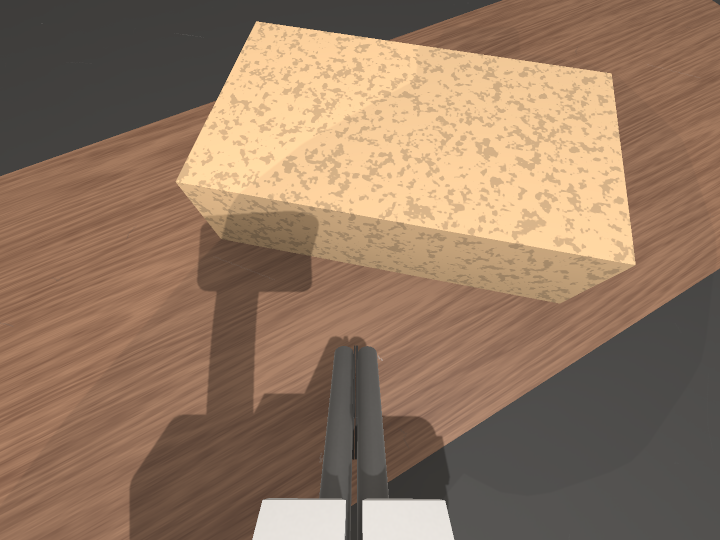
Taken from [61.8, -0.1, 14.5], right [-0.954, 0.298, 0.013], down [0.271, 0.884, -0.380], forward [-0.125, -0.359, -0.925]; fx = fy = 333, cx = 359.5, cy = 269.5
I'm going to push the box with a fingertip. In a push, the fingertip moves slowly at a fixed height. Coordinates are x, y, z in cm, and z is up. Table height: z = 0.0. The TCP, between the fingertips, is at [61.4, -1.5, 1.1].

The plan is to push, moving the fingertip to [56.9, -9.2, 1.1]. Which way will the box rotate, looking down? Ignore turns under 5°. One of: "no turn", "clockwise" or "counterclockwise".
no turn

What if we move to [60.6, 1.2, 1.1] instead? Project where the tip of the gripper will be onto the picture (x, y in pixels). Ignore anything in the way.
[397, 430]
